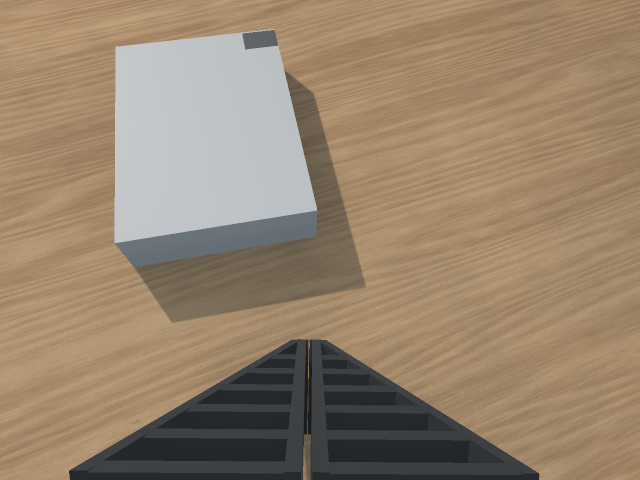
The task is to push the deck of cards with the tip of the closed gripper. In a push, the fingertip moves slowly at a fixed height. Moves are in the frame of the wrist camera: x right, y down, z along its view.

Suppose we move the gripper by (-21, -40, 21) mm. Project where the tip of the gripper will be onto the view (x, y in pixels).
(244, 215)

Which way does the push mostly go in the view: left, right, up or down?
up

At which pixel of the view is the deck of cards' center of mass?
(210, 136)

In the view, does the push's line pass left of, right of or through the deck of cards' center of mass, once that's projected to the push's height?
Through it

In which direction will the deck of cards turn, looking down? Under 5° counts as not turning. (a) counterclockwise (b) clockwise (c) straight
c
